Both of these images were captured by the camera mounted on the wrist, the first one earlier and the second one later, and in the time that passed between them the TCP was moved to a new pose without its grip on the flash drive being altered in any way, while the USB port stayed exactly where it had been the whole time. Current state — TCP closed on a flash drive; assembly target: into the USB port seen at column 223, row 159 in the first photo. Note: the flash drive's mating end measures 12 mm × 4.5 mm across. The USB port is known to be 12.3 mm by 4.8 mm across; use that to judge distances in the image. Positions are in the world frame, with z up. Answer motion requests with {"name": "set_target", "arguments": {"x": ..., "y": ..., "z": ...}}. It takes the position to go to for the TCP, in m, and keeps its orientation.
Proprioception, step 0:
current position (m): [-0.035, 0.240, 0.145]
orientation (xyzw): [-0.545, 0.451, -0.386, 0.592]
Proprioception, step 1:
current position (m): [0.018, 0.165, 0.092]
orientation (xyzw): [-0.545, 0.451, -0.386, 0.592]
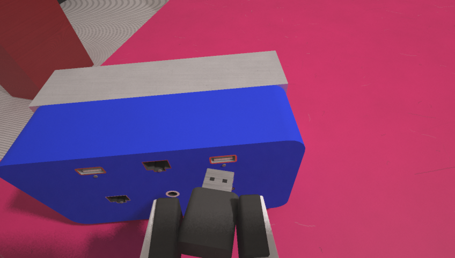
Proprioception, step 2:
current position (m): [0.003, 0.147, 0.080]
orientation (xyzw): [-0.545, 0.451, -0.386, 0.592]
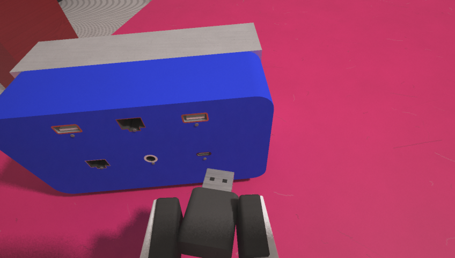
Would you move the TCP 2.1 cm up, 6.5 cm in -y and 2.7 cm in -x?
{"name": "set_target", "arguments": {"x": -0.024, "y": 0.082, "z": 0.101}}
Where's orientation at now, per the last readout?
[-0.545, 0.451, -0.386, 0.592]
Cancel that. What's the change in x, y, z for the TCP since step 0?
[0.038, -0.093, -0.065]
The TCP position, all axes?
[0.003, 0.147, 0.080]
